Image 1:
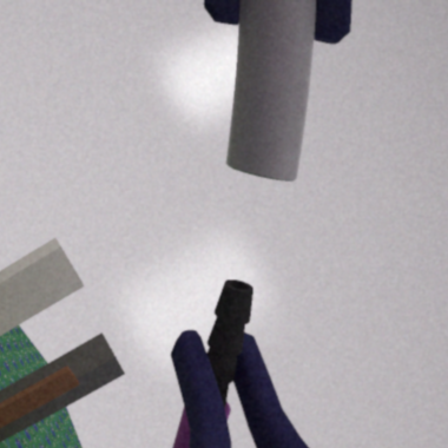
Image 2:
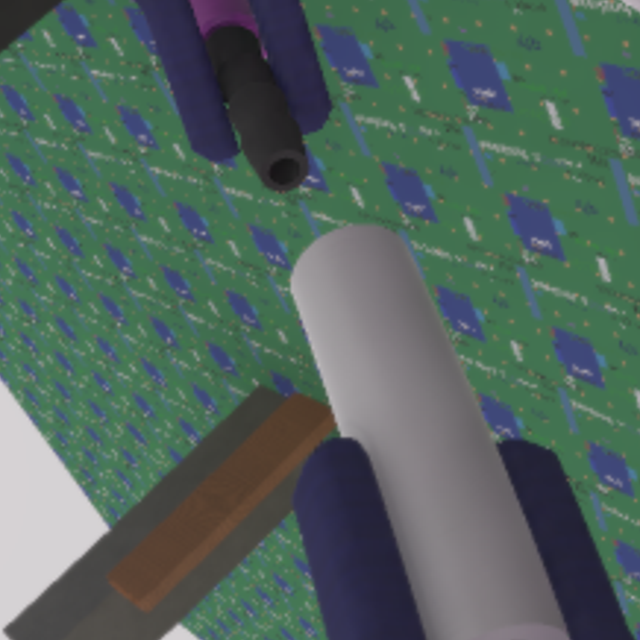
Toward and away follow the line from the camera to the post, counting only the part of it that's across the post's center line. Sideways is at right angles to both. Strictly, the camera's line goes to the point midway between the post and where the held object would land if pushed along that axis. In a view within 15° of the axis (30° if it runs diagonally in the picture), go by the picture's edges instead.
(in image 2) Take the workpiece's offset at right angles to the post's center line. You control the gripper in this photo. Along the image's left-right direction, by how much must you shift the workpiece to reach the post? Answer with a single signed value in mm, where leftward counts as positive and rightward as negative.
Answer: +2 mm
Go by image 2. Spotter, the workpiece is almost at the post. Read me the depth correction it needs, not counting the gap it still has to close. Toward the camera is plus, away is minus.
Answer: -3 mm
